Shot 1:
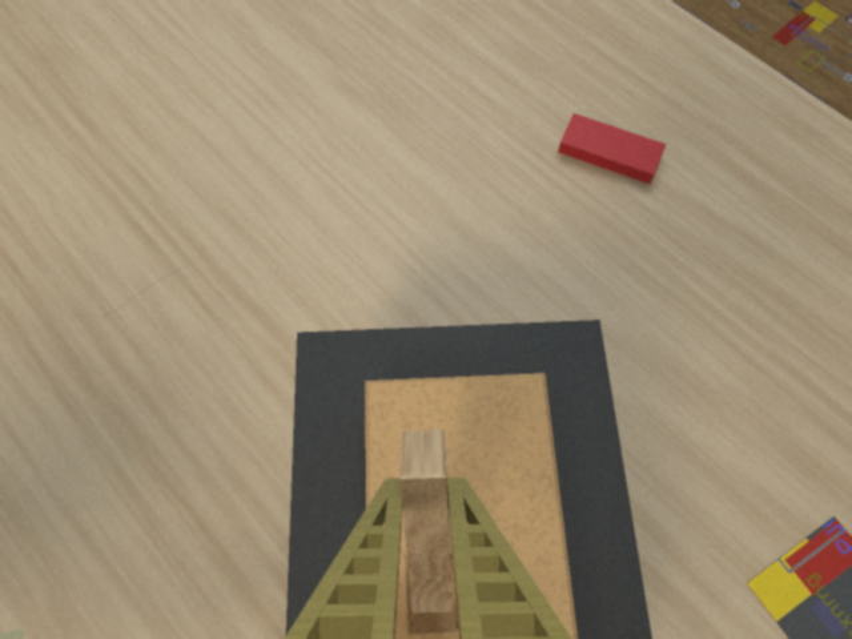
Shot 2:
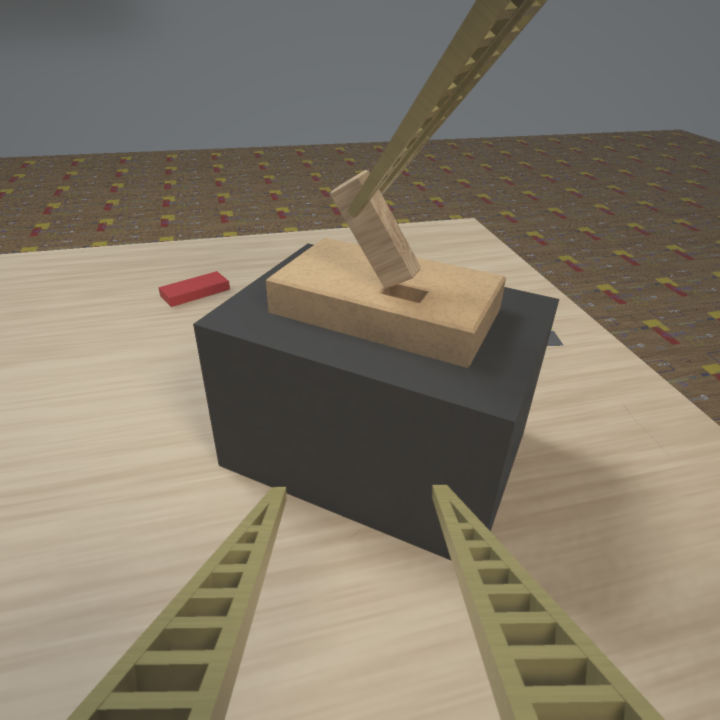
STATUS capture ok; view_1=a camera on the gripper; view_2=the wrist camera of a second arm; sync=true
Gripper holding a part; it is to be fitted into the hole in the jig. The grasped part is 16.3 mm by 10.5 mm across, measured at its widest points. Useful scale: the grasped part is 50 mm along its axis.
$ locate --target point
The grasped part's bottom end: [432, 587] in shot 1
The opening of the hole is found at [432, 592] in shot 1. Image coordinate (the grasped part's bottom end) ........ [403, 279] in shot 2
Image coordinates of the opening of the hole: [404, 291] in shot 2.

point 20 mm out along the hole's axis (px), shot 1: [432, 589]
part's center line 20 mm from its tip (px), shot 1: [429, 537]
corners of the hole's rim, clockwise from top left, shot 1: [407, 557], [453, 555], [458, 628], [410, 631]
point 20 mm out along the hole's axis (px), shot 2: [407, 251]
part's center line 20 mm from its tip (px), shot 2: [382, 241]
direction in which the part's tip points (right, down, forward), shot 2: [0.50, 0.81, 0.30]
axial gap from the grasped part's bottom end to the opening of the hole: 5.9 mm
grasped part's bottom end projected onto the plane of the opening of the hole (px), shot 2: [402, 290]
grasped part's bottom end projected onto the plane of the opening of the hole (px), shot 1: [432, 588]
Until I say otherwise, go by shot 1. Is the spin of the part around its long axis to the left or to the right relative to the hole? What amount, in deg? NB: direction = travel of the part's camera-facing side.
2° left
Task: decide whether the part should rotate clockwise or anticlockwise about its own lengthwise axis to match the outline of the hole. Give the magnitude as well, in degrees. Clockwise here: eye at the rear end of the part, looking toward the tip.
2° anticlockwise
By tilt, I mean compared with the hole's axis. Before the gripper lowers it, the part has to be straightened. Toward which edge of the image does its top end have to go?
Right
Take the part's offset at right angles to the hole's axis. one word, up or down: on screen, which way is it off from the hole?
up
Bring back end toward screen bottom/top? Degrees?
Toward screen bottom, 34°
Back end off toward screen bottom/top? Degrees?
Toward screen top, 34°
